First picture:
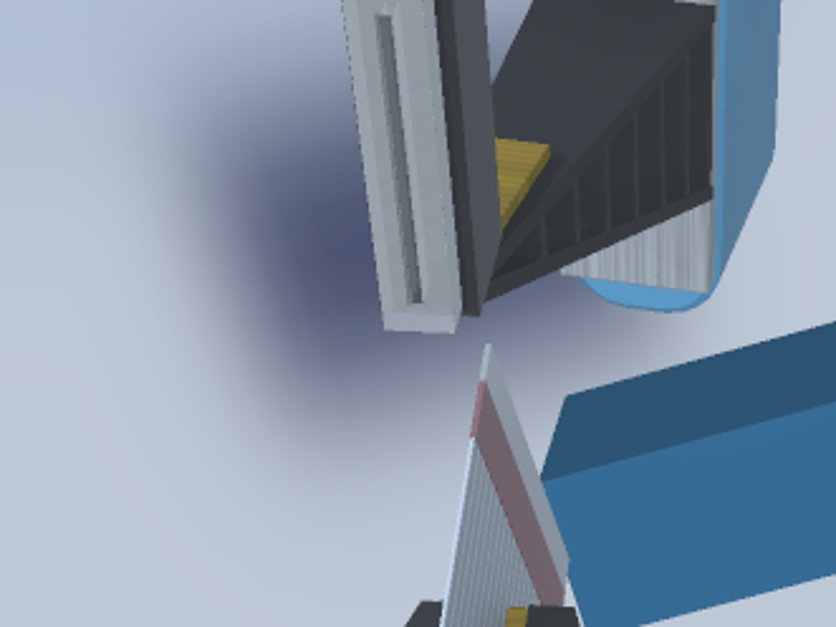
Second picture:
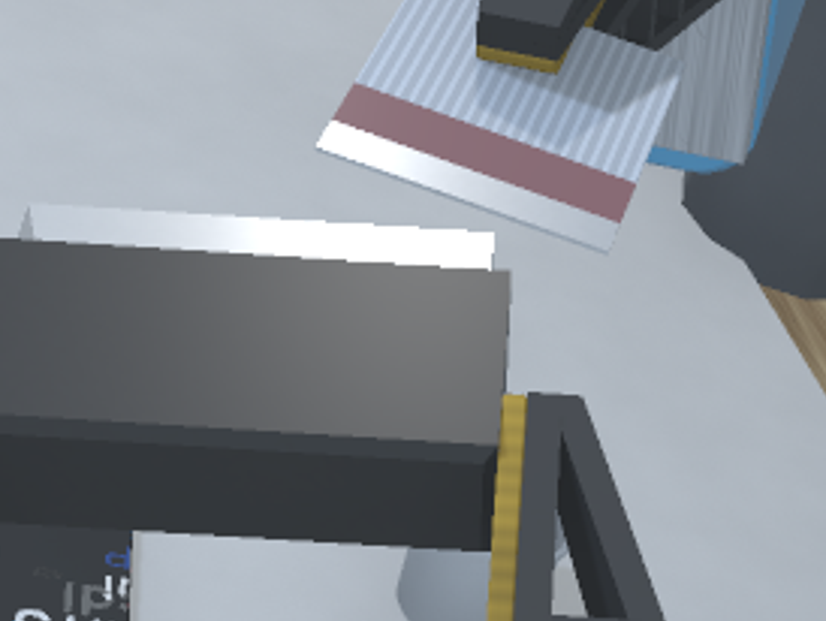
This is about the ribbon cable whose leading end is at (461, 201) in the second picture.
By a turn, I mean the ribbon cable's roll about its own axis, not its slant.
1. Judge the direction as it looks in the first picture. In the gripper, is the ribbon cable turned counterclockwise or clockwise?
Counterclockwise

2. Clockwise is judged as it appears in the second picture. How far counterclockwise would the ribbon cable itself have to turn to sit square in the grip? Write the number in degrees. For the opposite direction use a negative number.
10
